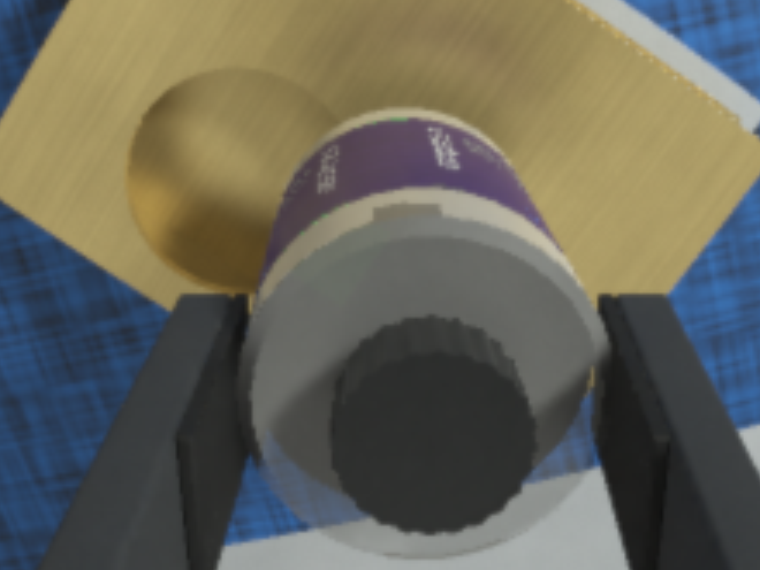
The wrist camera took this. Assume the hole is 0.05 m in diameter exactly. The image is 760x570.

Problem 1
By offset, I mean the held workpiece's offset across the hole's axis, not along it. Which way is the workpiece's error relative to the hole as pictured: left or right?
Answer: Right
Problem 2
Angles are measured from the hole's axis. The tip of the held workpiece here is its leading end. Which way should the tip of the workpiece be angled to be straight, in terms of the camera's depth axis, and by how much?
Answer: Toward the camera, 4°
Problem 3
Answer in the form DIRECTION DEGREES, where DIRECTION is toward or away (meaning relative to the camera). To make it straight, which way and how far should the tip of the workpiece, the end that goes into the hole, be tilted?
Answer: toward 4
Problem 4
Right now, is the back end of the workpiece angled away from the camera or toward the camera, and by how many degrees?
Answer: Toward the camera, 4 degrees
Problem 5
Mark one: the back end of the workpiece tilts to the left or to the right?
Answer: right
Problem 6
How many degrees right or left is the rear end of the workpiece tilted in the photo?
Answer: 2° right.
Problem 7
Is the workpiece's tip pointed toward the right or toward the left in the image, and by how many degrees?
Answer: Toward the left, 2°
